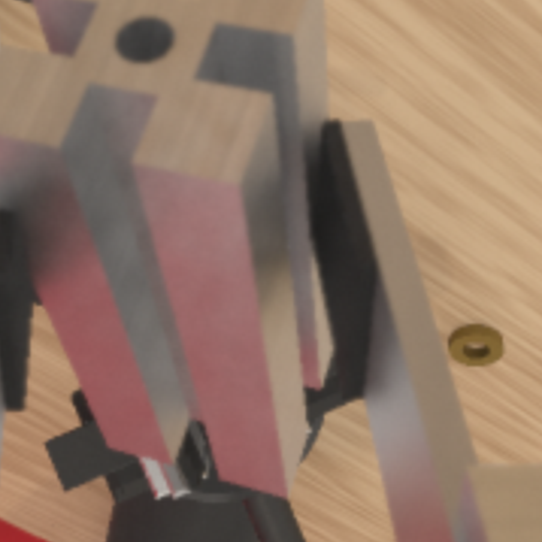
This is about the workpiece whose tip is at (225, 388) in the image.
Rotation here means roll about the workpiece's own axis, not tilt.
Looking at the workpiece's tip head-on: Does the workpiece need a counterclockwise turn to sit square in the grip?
No
